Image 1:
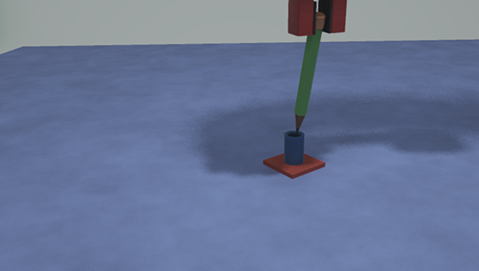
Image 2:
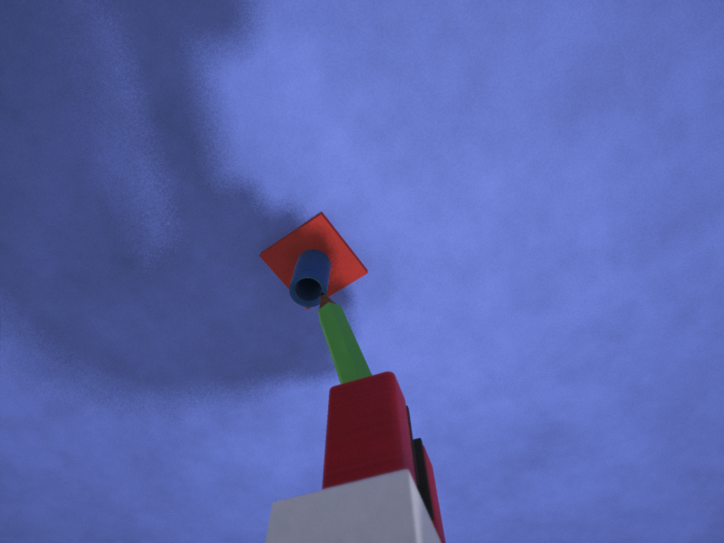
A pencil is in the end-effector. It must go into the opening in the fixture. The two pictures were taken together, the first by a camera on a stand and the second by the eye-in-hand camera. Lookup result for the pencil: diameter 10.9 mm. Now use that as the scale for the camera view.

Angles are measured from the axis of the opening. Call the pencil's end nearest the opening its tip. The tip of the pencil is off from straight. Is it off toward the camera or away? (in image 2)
away
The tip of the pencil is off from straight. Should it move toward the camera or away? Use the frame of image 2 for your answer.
toward
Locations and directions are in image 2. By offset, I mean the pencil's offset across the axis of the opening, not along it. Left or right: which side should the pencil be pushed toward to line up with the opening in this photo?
left
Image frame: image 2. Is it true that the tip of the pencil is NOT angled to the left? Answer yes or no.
no
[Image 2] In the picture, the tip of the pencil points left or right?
left
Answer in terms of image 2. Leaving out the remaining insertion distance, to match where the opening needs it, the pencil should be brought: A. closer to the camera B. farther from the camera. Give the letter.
B
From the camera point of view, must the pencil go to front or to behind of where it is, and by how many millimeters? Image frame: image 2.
To behind, 2.7 mm
